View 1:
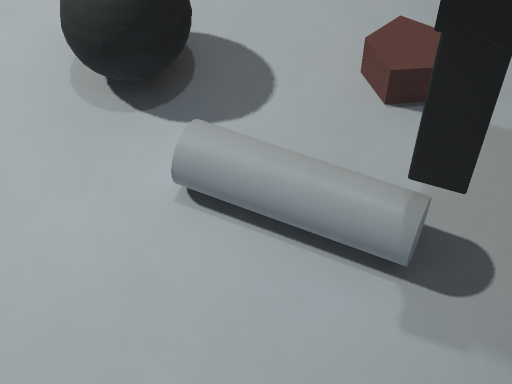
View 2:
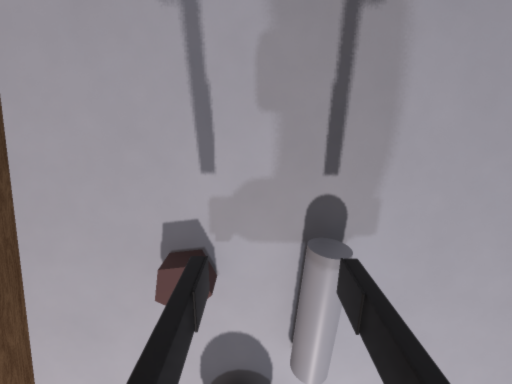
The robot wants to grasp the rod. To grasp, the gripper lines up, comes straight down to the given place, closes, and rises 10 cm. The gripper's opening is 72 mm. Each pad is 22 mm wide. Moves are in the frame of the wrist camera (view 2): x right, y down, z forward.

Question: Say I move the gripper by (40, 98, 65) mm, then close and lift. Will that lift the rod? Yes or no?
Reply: Yes

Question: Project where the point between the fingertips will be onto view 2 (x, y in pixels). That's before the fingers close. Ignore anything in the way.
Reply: (316, 366)

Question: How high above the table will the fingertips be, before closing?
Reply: 14 mm

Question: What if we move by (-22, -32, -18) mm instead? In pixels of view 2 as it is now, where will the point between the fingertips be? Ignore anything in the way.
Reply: (230, 220)

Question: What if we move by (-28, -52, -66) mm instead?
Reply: (194, 170)

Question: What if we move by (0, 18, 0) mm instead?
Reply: (273, 306)
